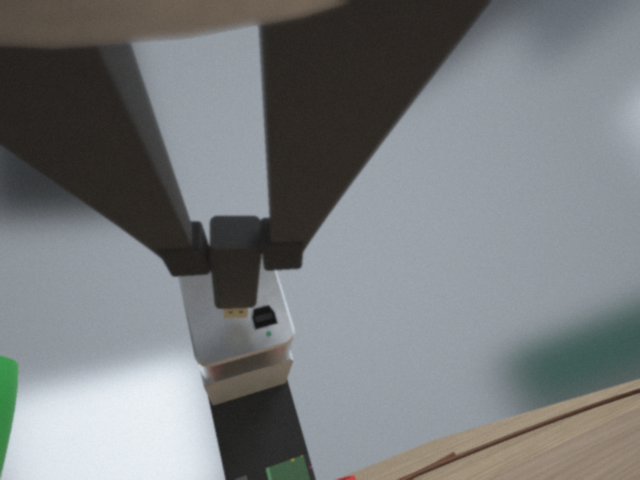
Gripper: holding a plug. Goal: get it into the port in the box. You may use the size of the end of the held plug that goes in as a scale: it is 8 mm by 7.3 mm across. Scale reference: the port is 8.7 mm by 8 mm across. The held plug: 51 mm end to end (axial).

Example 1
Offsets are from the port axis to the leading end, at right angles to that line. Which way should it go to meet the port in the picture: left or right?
Right

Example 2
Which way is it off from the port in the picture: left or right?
Left

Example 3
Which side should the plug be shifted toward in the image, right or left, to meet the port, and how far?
Right, 10 mm

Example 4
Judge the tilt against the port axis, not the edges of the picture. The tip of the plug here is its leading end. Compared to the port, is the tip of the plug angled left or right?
Left.

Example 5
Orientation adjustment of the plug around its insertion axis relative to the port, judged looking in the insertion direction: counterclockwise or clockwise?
counterclockwise

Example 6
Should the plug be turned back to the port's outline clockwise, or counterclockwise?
counterclockwise

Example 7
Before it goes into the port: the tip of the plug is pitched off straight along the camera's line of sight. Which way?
Toward the lens

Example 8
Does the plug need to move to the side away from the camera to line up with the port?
Yes

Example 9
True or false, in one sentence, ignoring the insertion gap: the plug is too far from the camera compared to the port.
False, it is not too far from the camera.
